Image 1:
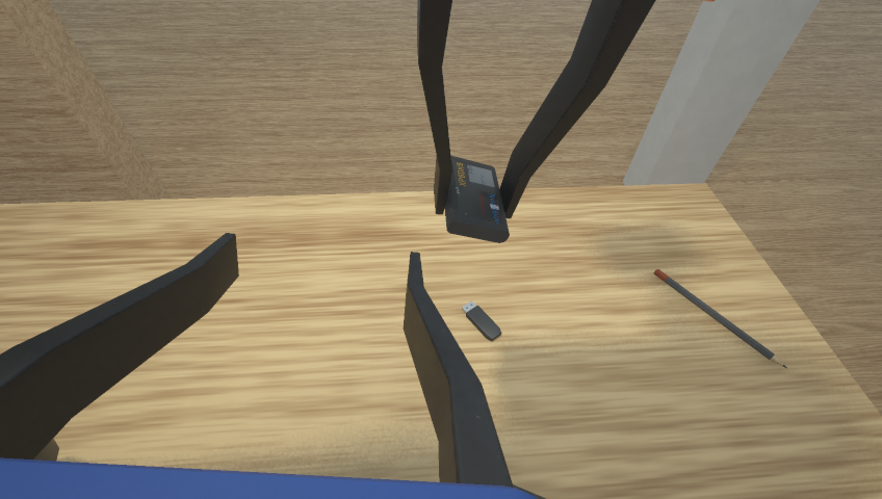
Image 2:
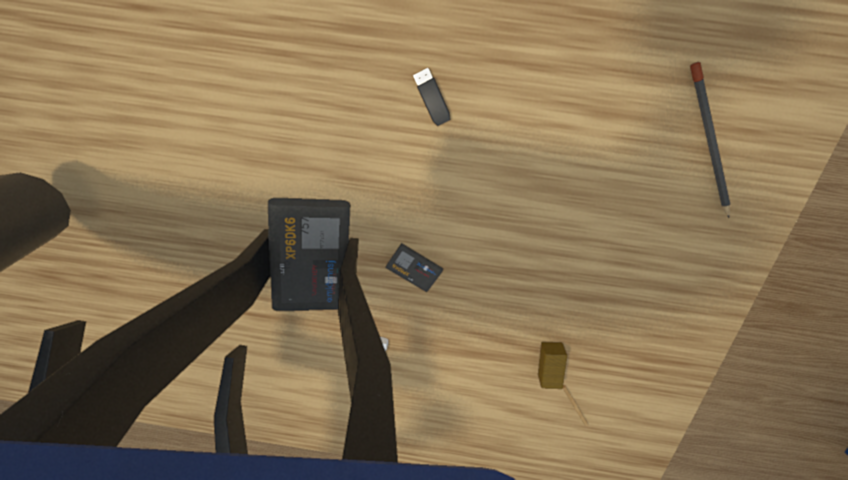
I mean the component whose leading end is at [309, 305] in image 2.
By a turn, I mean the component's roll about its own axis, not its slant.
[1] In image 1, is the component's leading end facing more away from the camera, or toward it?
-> toward
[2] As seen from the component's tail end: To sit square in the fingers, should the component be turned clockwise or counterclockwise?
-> clockwise
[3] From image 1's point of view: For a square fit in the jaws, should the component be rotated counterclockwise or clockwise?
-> counterclockwise
